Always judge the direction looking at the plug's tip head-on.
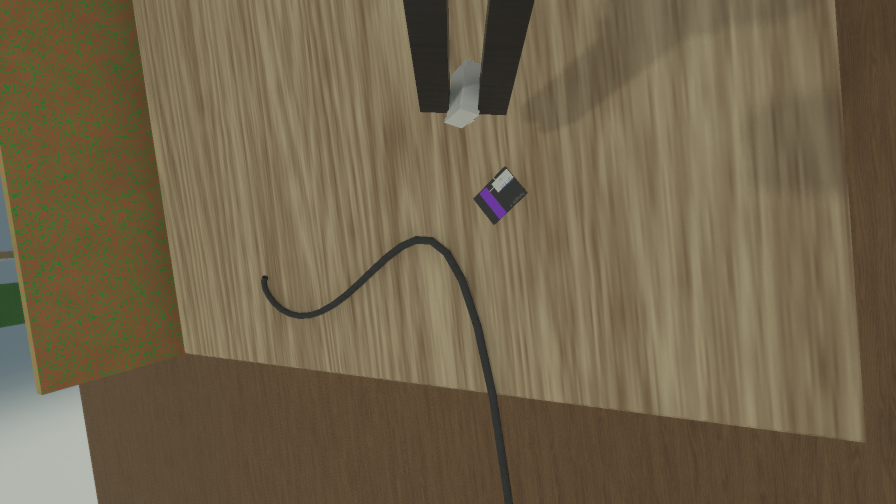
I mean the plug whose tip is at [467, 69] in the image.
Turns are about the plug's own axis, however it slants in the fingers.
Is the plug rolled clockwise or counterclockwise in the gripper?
counterclockwise
